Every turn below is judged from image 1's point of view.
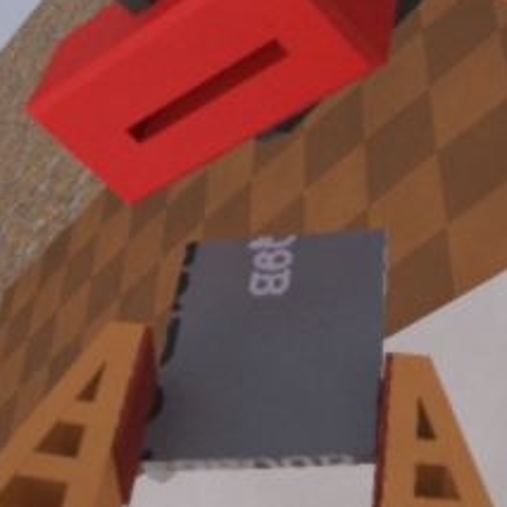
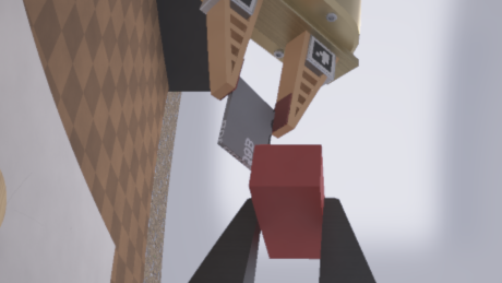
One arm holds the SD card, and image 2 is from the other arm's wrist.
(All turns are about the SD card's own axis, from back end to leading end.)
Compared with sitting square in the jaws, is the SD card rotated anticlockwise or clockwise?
anticlockwise
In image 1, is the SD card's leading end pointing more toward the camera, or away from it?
away
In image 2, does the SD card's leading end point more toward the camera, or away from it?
toward
